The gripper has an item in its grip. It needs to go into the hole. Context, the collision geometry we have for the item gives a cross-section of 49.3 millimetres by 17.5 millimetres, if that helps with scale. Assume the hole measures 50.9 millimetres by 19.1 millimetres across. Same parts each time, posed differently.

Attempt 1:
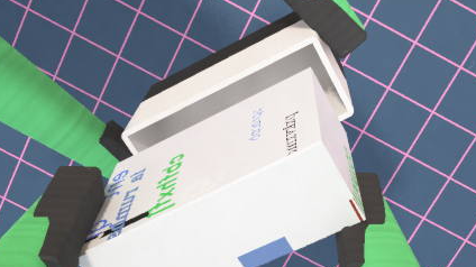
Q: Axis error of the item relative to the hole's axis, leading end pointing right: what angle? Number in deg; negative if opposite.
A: -2
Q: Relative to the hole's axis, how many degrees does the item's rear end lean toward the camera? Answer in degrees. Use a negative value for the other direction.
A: -2
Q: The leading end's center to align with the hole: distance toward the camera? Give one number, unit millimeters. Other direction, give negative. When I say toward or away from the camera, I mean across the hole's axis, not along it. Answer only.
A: 1
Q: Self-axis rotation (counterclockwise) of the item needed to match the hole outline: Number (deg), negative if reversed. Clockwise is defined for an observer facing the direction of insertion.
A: 0
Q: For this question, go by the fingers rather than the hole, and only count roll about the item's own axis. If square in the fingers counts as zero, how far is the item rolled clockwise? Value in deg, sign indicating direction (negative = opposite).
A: -29
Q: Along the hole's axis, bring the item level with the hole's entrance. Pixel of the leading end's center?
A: (234, 126)
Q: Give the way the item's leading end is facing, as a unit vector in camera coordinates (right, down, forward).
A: [-0.01, -0.45, 0.89]
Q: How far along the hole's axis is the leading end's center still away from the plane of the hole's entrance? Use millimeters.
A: 12 mm

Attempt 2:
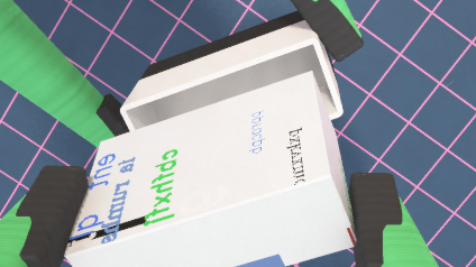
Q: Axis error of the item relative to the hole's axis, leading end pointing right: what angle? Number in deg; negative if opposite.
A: -6
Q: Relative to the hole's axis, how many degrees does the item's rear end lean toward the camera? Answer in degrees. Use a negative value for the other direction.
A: -10
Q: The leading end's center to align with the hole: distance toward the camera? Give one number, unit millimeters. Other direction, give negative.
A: -2
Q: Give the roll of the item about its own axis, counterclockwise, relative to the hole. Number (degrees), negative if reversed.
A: 0
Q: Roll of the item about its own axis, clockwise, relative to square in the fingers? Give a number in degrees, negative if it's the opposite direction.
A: -21
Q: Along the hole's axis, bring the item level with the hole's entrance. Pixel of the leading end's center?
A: (227, 102)
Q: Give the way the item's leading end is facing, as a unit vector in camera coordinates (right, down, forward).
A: [-0.05, -0.59, 0.81]
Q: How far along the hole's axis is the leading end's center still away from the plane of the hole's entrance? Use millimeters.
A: 21 mm

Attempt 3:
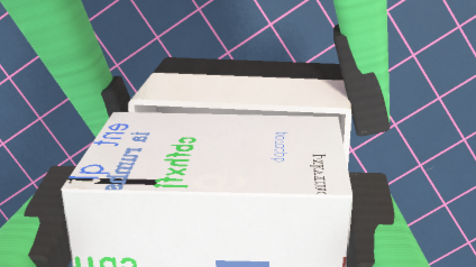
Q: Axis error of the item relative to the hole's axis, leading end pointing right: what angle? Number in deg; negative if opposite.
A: -3
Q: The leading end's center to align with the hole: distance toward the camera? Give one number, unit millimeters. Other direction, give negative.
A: -4
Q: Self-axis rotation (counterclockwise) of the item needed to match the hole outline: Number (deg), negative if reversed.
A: 0
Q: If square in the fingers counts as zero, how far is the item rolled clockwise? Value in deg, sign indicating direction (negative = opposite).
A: 0
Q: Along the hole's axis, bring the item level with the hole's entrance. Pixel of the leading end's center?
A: (233, 129)
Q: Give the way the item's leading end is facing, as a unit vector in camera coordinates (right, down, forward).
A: [0.01, -0.43, 0.91]
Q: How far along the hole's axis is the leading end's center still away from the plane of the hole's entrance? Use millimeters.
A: 12 mm

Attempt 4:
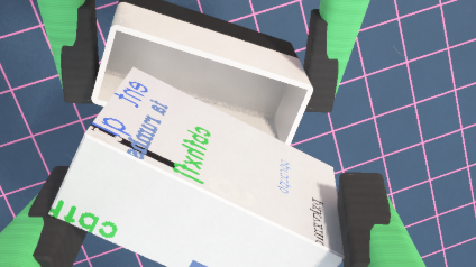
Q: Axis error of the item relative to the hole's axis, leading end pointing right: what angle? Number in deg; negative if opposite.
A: 9
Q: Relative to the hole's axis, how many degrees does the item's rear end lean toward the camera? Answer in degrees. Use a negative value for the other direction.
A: 4
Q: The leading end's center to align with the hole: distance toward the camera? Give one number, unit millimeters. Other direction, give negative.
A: 3
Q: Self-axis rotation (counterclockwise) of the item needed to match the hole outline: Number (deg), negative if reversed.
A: 8
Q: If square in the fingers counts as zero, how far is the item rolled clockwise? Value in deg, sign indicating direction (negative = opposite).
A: 28
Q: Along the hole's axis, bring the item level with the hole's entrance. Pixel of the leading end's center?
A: (213, 102)
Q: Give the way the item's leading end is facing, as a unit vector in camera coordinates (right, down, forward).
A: [0.01, -0.43, 0.91]
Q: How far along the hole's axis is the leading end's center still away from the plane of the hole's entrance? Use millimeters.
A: 26 mm
